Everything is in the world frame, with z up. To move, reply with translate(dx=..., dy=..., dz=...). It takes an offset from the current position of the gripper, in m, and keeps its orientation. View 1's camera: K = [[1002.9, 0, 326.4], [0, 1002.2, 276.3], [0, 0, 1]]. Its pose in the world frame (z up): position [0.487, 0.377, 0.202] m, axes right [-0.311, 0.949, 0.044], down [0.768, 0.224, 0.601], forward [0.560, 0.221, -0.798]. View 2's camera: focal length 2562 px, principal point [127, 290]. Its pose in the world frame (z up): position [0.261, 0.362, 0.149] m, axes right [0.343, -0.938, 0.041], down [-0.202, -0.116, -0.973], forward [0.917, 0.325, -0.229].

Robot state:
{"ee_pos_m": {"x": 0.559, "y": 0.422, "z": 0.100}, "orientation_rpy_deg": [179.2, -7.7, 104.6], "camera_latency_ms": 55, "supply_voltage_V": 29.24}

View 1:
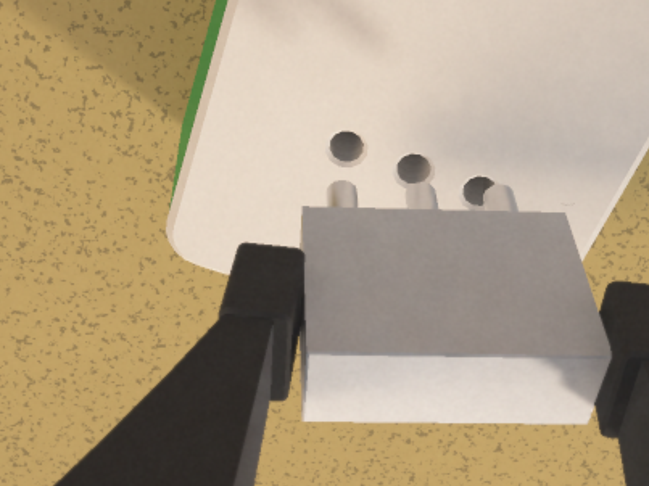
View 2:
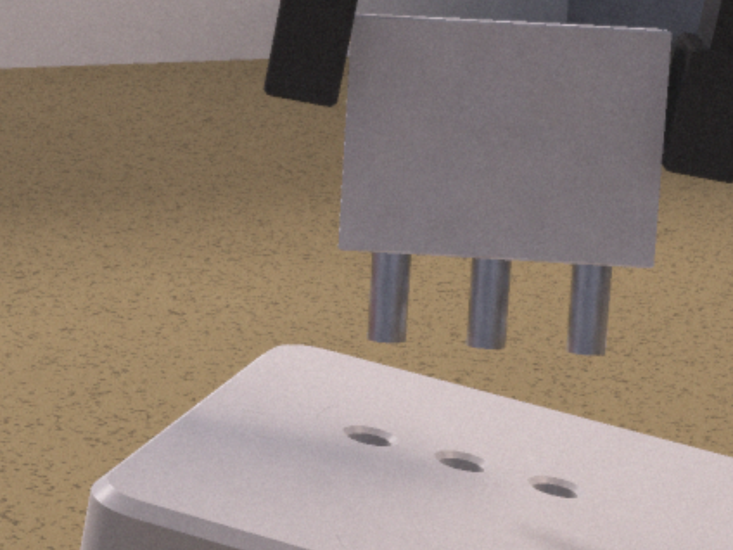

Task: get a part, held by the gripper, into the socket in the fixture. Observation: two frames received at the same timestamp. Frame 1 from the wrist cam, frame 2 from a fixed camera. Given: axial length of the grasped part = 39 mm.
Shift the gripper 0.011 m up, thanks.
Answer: translate(dx=0.000, dy=0.000, dz=0.011)

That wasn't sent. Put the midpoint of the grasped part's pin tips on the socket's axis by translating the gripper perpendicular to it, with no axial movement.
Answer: translate(dx=0.005, dy=0.001, dz=0.000)
